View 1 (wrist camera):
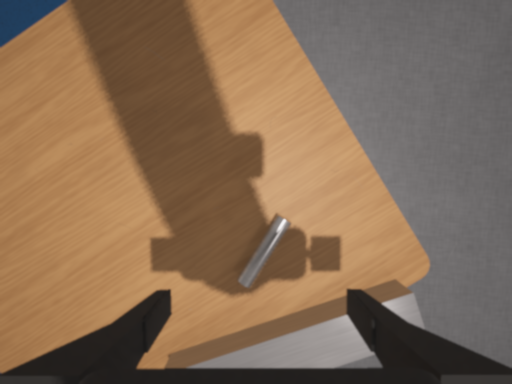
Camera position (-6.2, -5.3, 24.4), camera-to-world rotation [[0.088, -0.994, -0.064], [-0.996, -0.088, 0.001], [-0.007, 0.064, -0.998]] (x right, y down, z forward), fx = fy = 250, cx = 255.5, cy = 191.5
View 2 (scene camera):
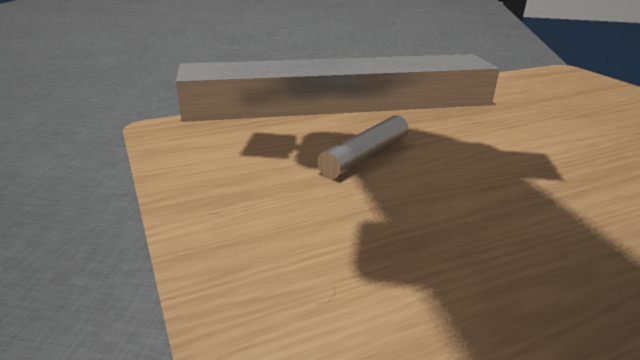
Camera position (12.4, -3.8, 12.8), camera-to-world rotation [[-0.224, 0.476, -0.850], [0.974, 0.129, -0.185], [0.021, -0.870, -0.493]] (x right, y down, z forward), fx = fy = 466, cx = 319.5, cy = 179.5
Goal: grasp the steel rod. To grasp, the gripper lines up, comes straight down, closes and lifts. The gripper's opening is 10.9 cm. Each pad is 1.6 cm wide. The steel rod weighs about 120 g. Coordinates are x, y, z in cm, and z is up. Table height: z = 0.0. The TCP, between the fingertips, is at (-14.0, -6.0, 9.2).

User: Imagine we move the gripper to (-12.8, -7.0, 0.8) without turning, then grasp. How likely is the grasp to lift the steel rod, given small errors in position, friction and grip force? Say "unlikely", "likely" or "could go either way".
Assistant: could go either way
